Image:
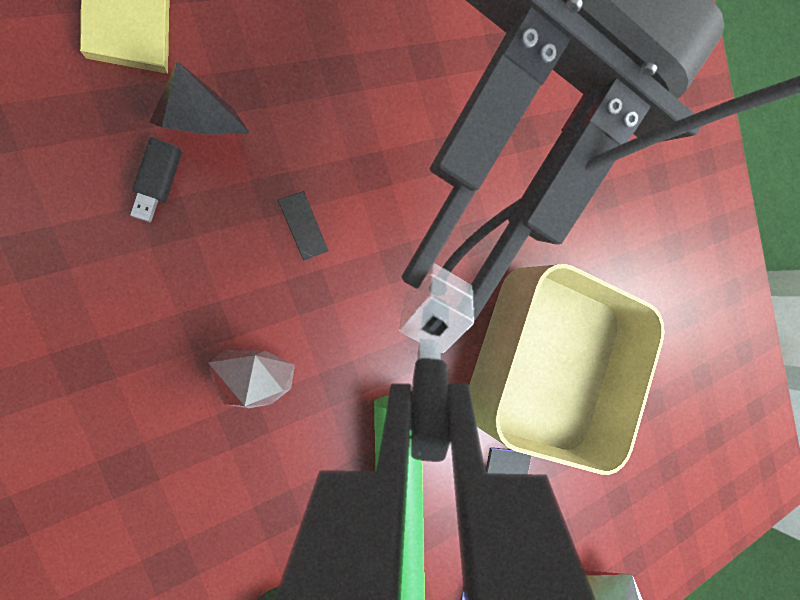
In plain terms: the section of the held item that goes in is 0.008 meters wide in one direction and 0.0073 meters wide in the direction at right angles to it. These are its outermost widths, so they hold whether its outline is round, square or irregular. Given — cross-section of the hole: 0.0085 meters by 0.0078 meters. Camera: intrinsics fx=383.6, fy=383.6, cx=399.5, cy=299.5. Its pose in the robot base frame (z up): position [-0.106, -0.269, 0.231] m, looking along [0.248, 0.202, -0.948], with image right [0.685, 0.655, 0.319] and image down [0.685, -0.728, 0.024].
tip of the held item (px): (428, 346)
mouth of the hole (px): (435, 327)
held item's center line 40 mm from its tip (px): (430, 447)
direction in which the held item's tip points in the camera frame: [0.05, -0.61, 0.79]
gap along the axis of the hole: 7 mm
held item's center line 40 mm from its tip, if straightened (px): (420, 447)
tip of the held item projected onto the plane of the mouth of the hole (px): (429, 332)
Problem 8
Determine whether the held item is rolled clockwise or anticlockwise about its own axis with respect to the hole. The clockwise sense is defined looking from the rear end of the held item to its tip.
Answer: anticlockwise
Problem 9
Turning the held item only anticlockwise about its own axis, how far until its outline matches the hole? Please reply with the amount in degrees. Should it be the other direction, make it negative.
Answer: -26
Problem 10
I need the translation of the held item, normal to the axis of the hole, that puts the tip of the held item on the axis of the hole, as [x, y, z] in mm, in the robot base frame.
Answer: [-0.7, 2.6, 2.6]
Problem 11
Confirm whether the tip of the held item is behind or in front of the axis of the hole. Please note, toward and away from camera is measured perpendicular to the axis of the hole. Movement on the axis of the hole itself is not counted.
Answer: behind
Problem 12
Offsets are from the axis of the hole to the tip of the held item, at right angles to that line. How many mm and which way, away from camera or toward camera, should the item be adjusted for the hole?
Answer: 3 mm toward the camera.
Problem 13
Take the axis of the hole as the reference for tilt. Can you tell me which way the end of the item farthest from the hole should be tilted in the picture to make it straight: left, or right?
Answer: Left
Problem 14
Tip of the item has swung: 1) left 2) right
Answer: 1
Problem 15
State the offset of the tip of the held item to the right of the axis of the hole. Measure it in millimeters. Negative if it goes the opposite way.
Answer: -2
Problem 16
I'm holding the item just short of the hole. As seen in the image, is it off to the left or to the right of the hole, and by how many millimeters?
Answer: To the left, 2 mm
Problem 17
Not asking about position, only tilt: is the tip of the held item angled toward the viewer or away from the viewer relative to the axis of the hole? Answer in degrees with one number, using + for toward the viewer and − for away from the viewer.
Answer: 0
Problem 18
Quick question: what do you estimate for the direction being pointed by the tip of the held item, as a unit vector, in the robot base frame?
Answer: [-0.19, 0.64, -0.75]
